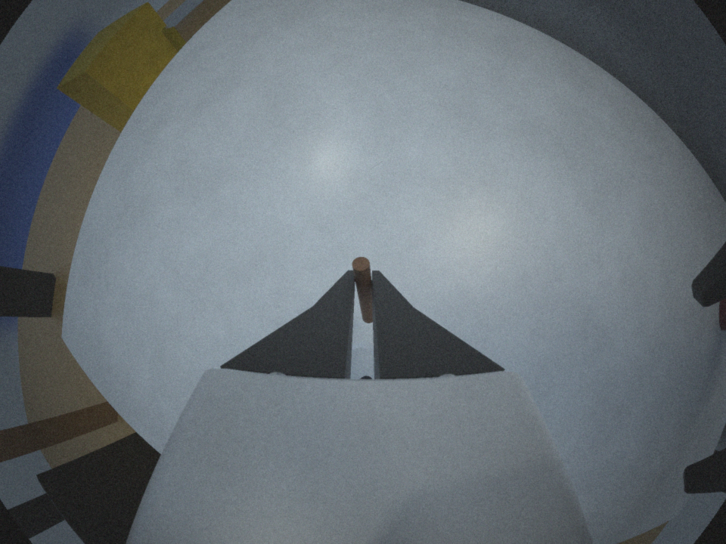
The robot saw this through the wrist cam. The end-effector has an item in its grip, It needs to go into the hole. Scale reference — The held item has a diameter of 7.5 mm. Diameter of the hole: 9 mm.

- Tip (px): [368, 317]
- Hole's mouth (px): [366, 382]
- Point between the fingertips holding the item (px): [363, 277]
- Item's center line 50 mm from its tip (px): [360, 263]
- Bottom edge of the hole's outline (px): [366, 389]
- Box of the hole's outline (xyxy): [359, 376, 373, 389]
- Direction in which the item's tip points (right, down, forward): [0.08, 0.59, 0.80]
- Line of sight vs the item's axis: 27°
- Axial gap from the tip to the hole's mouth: 6 mm
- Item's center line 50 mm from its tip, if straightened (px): [361, 326]
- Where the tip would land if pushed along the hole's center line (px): [369, 316]

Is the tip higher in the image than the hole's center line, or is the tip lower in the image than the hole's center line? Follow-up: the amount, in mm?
Higher, 41 mm

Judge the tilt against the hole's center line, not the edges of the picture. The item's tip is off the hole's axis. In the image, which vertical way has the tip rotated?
Down
